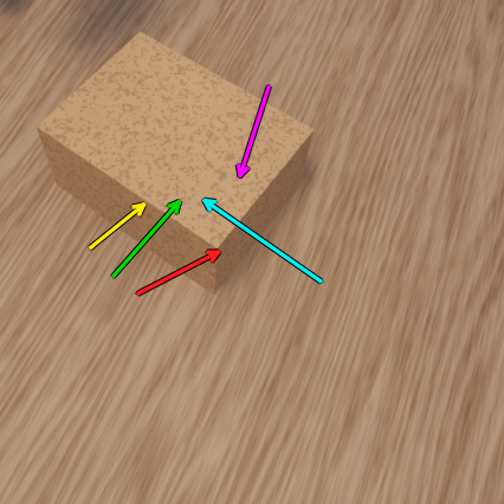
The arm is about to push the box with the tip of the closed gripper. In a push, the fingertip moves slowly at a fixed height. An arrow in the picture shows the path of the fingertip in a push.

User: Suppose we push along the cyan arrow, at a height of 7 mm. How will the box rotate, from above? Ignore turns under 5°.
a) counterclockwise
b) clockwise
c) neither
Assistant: c

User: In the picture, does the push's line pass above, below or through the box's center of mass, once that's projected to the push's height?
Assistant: Through it

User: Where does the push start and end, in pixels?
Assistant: From (320, 281) to (204, 200)
